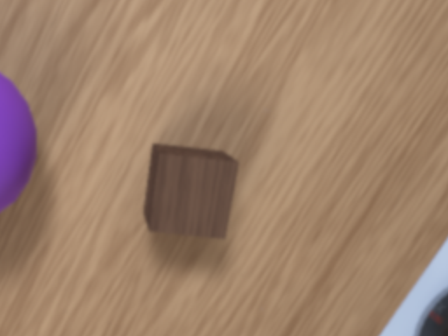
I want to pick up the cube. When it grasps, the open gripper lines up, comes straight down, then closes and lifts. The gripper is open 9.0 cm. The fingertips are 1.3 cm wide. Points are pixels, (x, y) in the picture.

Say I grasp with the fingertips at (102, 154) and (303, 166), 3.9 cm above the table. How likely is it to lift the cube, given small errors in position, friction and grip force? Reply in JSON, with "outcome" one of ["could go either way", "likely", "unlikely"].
{"outcome": "unlikely"}
